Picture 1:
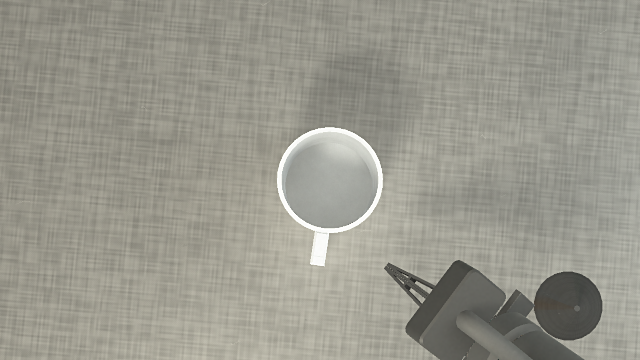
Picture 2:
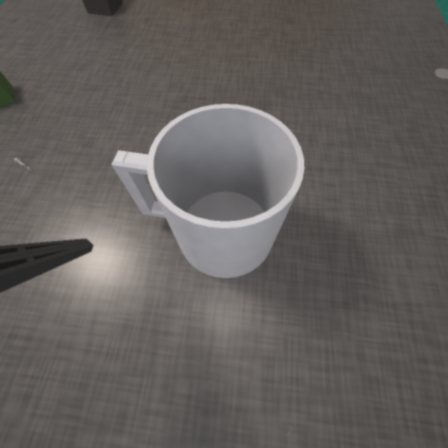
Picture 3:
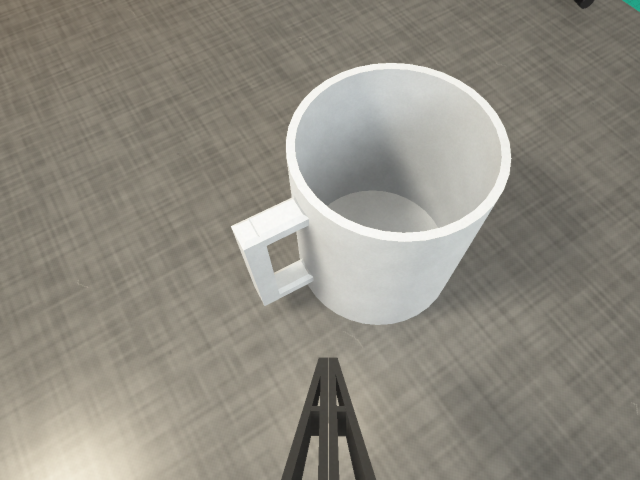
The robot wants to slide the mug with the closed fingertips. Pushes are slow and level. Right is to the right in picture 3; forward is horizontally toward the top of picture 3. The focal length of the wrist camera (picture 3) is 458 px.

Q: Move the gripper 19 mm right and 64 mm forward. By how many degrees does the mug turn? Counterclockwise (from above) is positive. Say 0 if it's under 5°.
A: 0

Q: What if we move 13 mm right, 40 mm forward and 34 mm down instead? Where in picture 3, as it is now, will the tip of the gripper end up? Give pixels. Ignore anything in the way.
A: (357, 289)

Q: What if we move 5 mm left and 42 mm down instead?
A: (317, 384)

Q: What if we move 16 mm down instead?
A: (328, 372)

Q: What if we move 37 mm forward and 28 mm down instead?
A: (327, 291)
